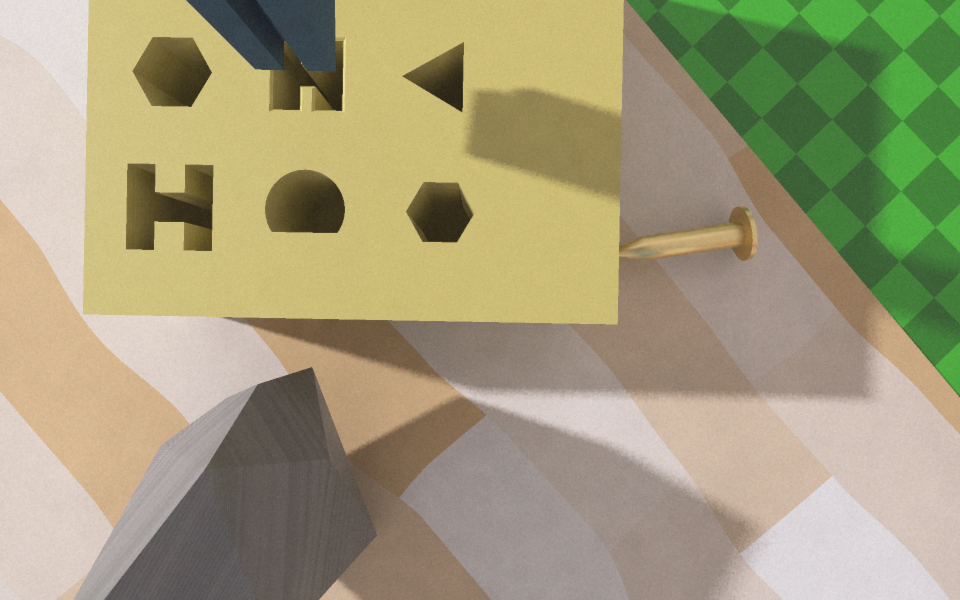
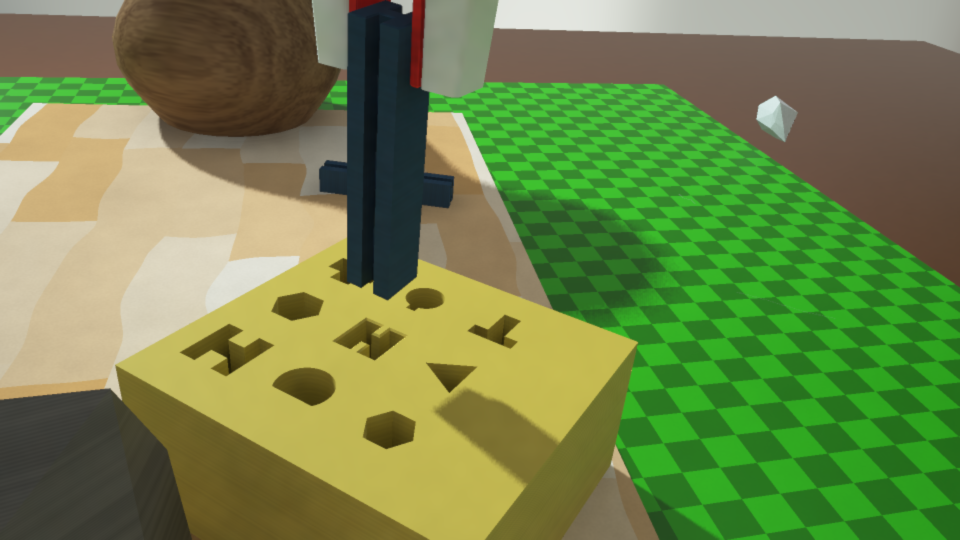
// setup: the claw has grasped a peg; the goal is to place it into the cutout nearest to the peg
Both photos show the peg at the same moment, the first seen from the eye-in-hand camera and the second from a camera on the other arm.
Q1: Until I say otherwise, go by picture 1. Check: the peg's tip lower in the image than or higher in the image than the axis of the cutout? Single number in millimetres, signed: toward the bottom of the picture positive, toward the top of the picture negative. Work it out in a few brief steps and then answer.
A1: Tip at (295, 30), cutout at (307, 74)
Gap along the axis ≈ 16.9 mm
Pushed straight in, it lands at (326, 75)
Its miss has a component of 0.9 px toward the bottom of the picture
Scale that way ≈ 6.08 px/mm
Offset = 0.9 / 6.08 = 0.1 mm
=> 0.1
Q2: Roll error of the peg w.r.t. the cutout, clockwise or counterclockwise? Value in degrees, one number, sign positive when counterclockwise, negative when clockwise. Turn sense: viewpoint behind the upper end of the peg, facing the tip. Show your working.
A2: Across its tip, its midline runs from (254, 29) to (335, 31)
Matched to the cutout, that would run from (254, 28) to (335, 32)
So it's rolled about 1° counterclockwise
=> 1
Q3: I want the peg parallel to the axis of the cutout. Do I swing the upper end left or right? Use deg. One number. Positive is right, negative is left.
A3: -4
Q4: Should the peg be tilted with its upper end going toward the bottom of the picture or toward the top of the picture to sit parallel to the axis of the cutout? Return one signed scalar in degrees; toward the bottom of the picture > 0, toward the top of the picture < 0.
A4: -4
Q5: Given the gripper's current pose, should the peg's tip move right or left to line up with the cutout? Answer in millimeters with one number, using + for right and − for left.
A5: -3.2
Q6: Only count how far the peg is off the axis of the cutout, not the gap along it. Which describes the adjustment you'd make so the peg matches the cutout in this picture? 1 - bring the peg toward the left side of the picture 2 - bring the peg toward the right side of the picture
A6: 1
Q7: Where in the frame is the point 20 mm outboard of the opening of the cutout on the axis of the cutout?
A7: (264, 19)
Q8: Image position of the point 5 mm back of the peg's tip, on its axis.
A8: (286, 16)
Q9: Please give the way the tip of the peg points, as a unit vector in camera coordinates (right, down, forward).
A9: [-0.07, -0.07, 0.99]
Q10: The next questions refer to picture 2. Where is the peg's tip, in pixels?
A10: (382, 280)
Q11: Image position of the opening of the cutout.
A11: (370, 338)
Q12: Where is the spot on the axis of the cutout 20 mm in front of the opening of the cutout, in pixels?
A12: (371, 263)
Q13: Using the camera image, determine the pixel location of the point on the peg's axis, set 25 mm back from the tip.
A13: (385, 180)
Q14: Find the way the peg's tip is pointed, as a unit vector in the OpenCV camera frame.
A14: [-0.11, 0.80, 0.58]
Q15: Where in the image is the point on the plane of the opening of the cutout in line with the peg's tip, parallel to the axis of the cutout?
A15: (381, 343)
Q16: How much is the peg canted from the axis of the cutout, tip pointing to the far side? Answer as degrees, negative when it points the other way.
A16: 6
